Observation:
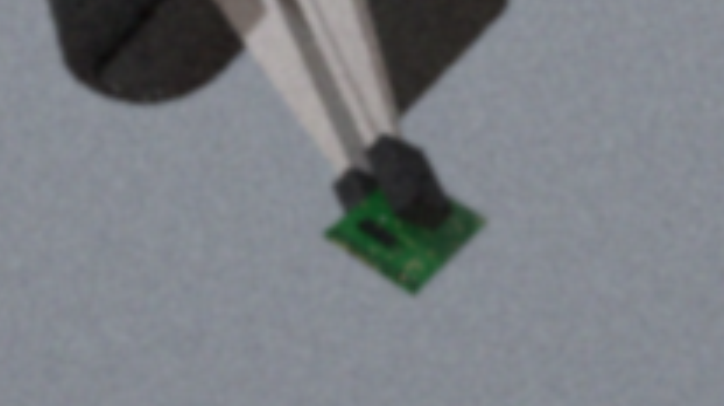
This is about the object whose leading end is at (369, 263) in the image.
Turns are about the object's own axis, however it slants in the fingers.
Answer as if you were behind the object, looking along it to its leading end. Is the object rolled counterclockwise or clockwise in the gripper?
clockwise
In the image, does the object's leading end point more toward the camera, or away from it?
toward
